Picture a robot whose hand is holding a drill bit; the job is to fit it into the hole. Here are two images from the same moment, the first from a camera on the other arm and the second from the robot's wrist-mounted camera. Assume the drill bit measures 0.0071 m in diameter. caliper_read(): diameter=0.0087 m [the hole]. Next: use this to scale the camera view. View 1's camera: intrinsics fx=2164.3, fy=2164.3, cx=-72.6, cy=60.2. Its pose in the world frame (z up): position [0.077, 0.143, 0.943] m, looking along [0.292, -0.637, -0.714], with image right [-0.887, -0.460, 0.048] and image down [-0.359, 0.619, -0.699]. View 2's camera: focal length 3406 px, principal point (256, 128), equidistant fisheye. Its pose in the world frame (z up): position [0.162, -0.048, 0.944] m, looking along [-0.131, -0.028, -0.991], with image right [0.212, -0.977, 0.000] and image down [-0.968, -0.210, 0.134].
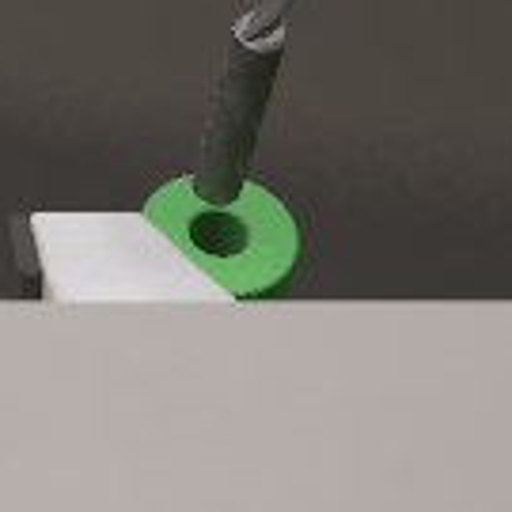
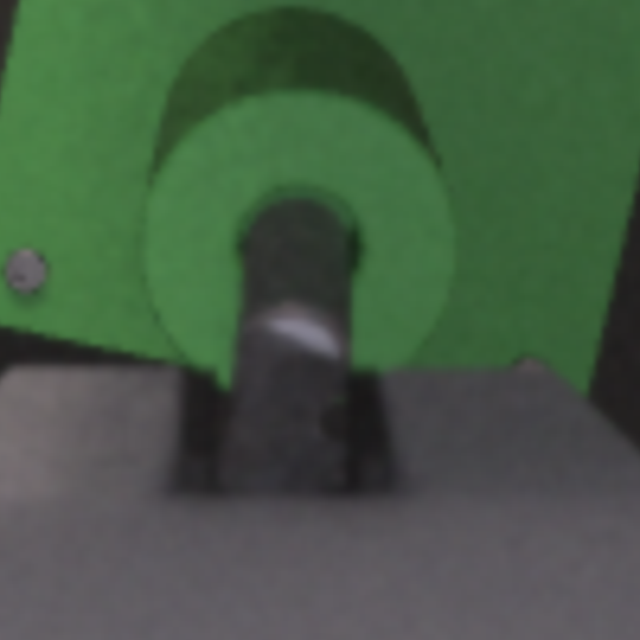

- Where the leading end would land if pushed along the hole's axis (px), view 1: (206, 229)
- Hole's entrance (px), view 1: (219, 231)
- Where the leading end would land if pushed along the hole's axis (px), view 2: (296, 224)
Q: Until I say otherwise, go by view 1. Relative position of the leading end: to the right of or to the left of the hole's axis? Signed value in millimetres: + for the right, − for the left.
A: -2
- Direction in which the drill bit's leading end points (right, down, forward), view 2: [0.02, -0.18, 0.98]
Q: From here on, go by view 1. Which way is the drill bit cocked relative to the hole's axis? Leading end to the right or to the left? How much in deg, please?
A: Left, 3 degrees
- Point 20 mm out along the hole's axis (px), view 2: (303, 302)
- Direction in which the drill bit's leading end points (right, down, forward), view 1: [-0.08, 0.67, 0.73]
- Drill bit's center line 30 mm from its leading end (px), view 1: (256, 45)
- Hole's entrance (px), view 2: (299, 250)
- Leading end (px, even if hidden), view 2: (297, 245)
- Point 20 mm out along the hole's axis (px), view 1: (240, 138)
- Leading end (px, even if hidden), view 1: (215, 189)
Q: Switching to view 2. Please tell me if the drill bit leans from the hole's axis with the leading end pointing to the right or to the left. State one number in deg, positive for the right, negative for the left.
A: 1
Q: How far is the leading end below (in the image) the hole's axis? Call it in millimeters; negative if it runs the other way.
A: -2
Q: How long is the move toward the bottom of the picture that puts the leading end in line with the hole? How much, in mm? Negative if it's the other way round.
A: 2
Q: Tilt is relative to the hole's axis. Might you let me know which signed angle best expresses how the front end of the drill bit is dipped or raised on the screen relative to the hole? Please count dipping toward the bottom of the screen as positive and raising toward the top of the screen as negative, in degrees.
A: -3°
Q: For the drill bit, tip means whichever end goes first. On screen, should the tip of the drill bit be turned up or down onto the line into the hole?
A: down
